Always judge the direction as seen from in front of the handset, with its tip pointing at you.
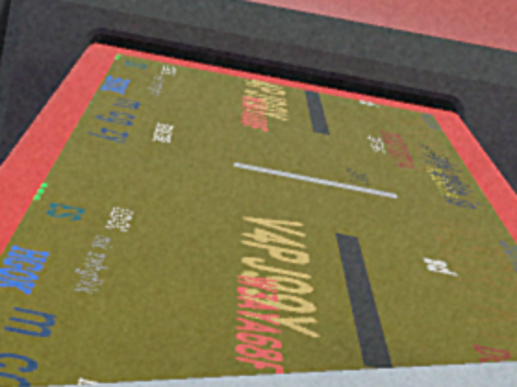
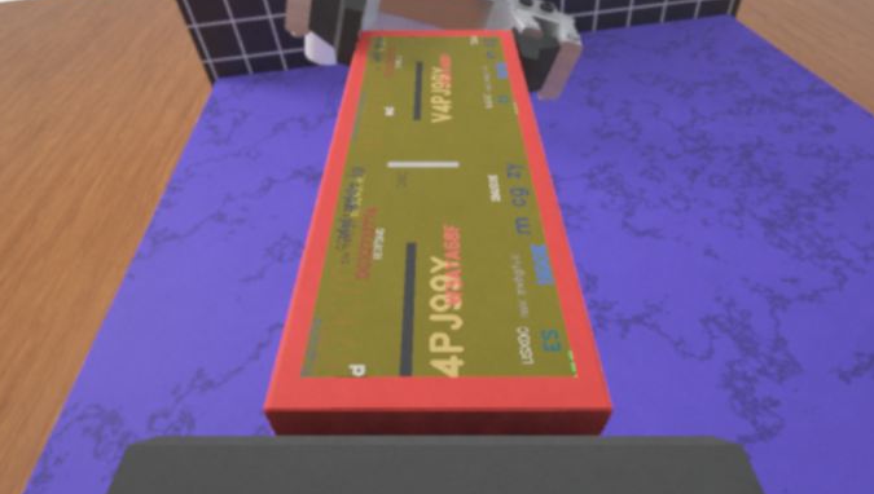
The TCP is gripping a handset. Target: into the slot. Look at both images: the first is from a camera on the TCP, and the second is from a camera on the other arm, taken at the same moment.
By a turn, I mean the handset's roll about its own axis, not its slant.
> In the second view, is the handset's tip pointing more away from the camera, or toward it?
Toward
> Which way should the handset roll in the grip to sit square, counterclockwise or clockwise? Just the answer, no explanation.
Clockwise
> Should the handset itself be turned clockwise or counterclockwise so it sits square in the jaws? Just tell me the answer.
Clockwise
